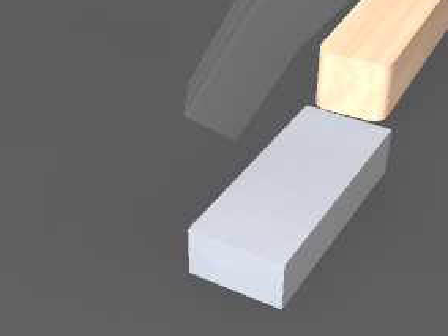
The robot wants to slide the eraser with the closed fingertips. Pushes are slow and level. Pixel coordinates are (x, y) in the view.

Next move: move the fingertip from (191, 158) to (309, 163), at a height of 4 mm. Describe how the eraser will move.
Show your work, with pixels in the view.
In the view, it goes mostly right.
The center of mass is at (295, 197). Projected to the push's height, it's at (294, 204).
The push's line passes above the center of mass.
Pushing right, above the center of mass, turns it clockwise.
Answer: It slides, and turns clockwise by about 35° (seen from above).
